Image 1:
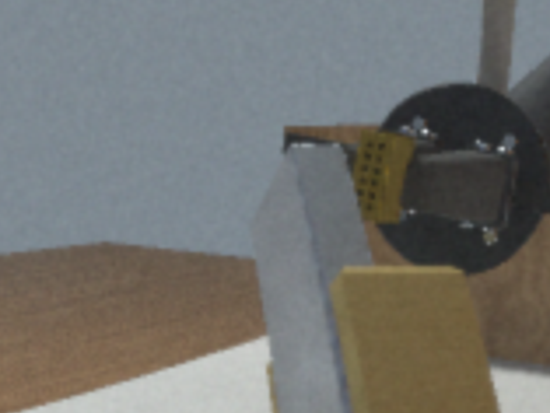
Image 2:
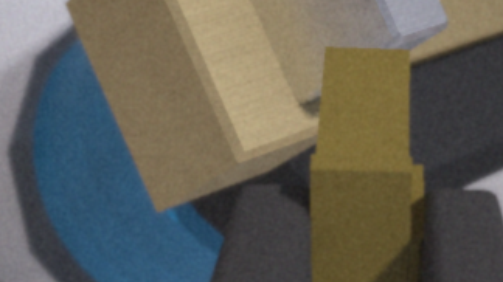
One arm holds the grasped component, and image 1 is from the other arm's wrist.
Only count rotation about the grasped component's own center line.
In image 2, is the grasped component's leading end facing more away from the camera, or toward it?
away

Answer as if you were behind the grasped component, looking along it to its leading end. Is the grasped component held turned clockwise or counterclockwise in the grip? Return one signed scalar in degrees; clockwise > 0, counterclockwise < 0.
0
